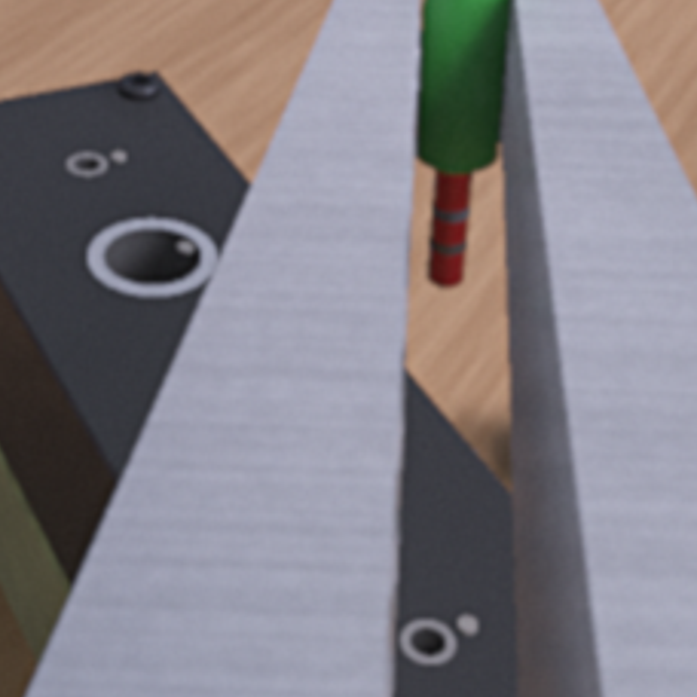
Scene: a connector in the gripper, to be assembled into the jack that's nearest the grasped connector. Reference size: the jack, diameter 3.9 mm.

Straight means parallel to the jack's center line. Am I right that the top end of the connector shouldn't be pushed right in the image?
No
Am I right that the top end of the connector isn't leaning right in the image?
Yes
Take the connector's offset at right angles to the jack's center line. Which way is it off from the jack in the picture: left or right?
Left
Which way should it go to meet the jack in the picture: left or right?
Right
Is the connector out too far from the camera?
Yes
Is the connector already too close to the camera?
No
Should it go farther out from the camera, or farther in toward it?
Farther in toward the camera, 4.9 mm.
